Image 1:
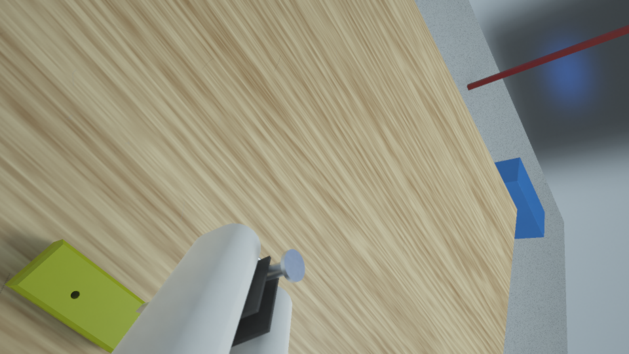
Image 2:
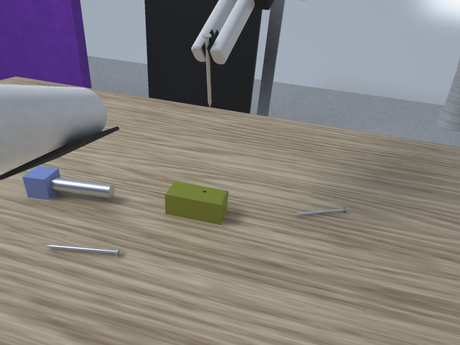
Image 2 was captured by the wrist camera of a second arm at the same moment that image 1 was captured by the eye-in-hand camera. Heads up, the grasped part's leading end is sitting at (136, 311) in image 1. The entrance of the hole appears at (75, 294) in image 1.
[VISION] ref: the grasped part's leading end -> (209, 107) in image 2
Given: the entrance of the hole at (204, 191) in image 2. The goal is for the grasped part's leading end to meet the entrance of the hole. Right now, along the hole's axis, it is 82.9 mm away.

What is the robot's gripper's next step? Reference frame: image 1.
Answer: Tilt the grasped part's tail end 10° left and 12° down in the image, pivoting on its leading end. Shift the grasped part 0.9 mm right and 0.8 mm up in the image. Then guide it straight in.
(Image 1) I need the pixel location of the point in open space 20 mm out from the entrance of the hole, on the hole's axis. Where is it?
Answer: (86, 297)
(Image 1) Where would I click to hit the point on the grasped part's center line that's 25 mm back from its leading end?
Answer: (191, 295)
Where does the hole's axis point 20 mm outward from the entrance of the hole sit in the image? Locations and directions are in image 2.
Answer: (205, 173)
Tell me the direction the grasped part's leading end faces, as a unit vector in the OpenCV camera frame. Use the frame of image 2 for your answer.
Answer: [-0.01, 0.72, 0.70]
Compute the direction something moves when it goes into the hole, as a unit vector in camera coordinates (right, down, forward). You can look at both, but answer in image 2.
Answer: [-0.08, 0.87, 0.49]
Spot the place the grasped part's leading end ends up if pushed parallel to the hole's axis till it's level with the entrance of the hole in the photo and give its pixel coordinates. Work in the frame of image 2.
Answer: (205, 190)
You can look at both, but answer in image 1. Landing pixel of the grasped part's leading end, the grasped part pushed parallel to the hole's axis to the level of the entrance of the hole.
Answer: (72, 296)
